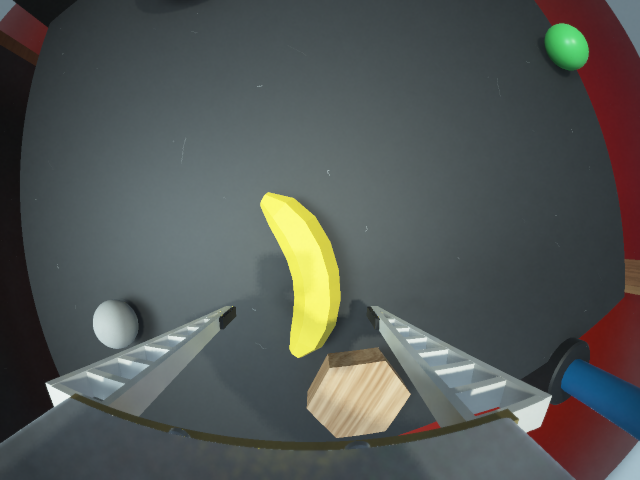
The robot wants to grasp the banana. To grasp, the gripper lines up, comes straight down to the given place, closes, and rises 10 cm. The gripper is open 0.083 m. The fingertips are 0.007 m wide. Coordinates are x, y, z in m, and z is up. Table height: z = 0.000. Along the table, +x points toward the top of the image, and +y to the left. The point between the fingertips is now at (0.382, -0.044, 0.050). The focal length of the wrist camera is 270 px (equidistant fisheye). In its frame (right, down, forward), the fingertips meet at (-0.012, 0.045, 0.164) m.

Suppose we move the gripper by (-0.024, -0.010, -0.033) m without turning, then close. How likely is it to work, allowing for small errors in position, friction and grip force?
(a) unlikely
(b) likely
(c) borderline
c

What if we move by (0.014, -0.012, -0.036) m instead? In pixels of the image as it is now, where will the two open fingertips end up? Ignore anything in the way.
(264, 280) and (374, 279)

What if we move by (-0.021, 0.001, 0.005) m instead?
(235, 343) and (365, 344)
